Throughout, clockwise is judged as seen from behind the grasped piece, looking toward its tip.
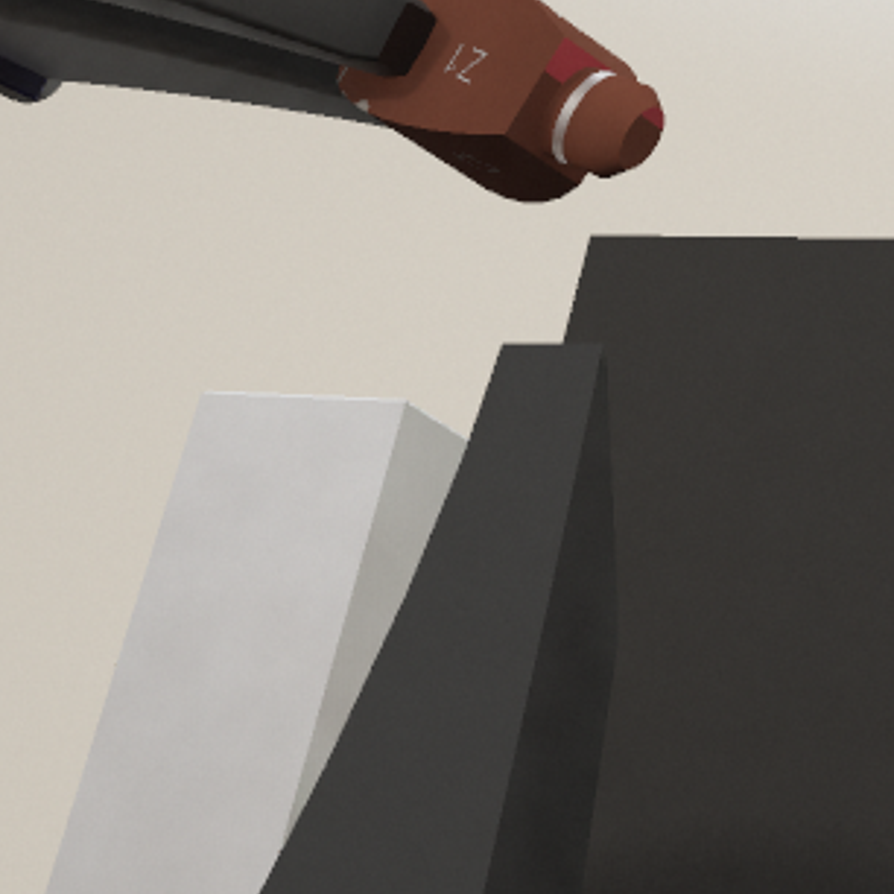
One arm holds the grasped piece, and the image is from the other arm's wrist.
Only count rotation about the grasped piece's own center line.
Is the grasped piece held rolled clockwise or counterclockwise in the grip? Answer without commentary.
counterclockwise

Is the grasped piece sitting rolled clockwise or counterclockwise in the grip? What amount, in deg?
counterclockwise, 6°
